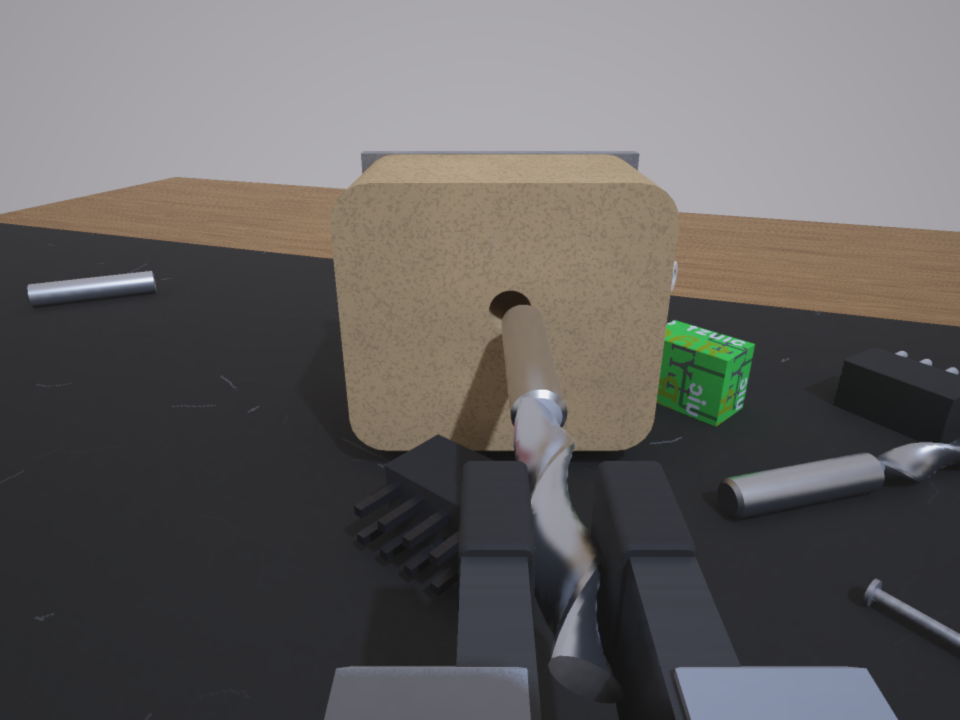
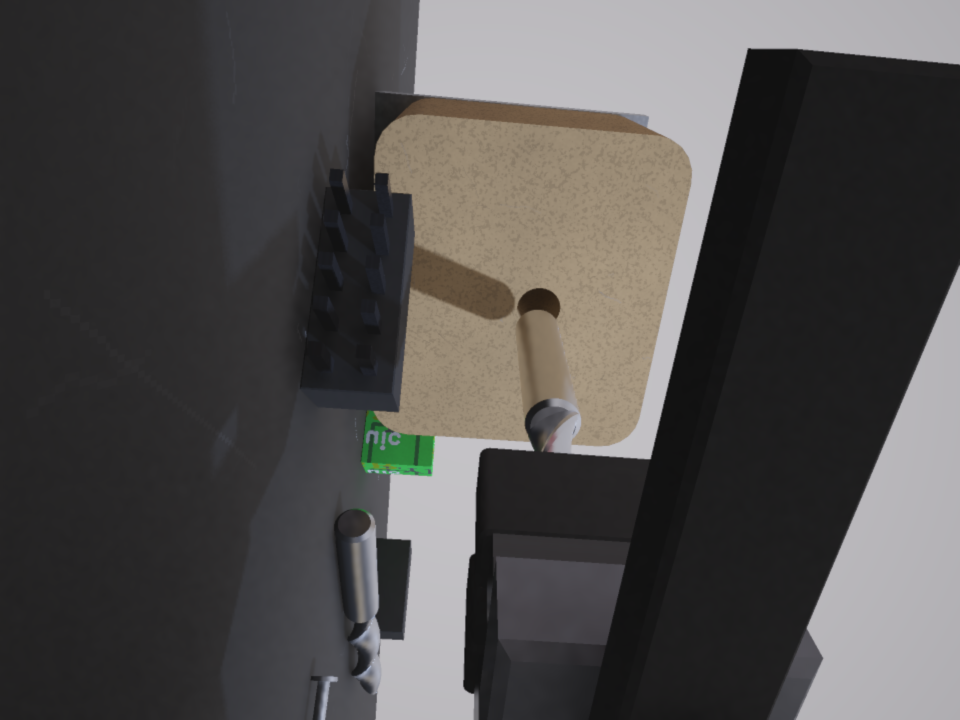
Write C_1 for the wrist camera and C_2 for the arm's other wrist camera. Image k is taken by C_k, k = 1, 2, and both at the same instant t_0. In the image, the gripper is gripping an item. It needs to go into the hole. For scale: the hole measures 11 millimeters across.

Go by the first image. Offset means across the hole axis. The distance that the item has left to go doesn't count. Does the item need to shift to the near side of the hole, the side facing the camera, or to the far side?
near

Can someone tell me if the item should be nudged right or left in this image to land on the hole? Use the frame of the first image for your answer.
It should be nudged left.

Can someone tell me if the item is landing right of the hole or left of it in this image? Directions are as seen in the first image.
It's landing right of it.

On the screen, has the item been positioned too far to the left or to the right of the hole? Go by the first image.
It has been positioned too far to the right.
